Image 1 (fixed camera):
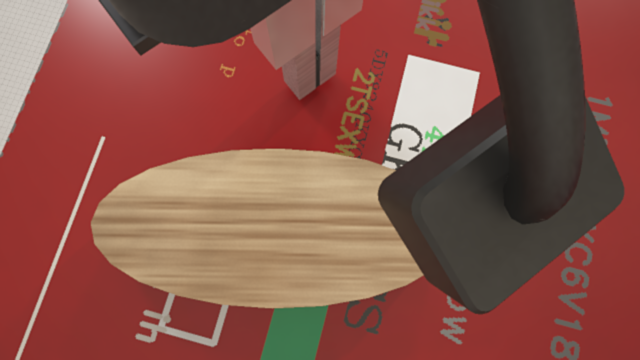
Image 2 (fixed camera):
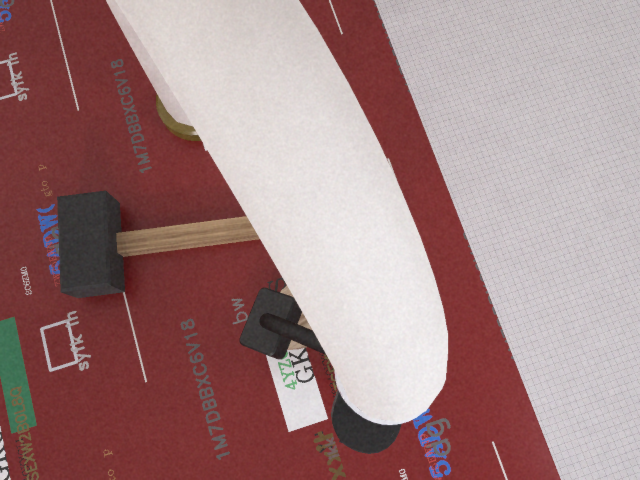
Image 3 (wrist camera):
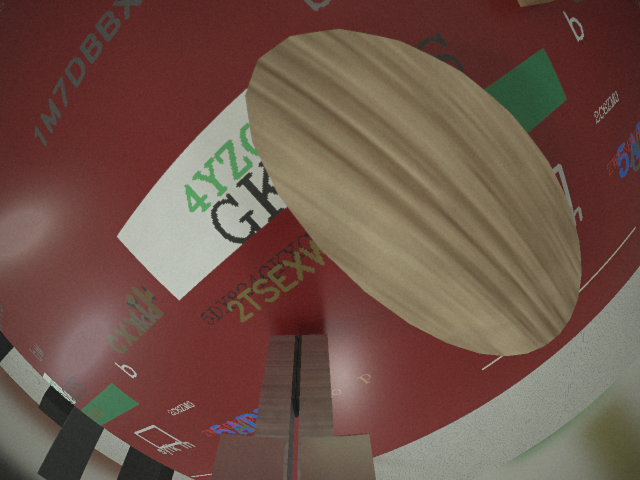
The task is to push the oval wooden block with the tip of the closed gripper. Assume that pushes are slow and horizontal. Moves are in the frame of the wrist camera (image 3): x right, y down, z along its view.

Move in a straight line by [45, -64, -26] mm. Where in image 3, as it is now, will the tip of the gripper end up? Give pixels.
[417, 198]

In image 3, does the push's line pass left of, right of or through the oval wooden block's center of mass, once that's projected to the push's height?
Left of it

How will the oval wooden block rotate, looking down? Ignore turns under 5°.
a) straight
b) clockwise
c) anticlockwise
b

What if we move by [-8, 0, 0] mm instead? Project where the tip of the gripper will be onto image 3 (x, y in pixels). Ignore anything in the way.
[282, 346]
